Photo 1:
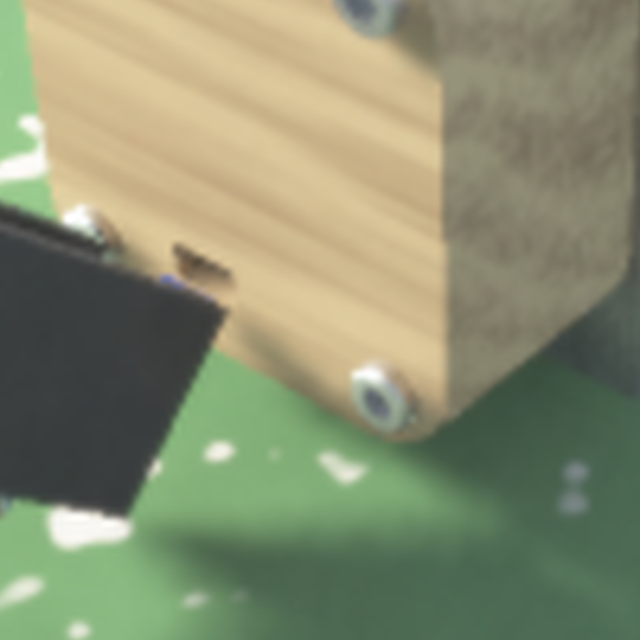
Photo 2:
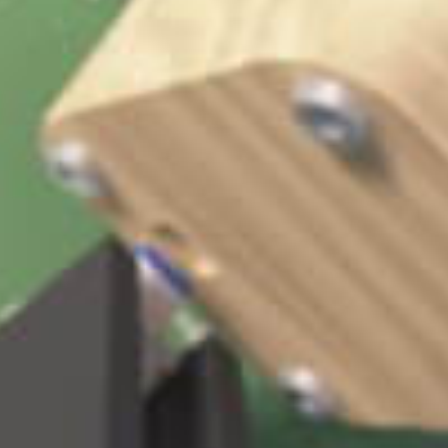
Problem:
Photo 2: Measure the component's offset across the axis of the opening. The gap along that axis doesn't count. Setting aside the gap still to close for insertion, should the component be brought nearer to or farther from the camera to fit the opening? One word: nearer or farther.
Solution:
nearer
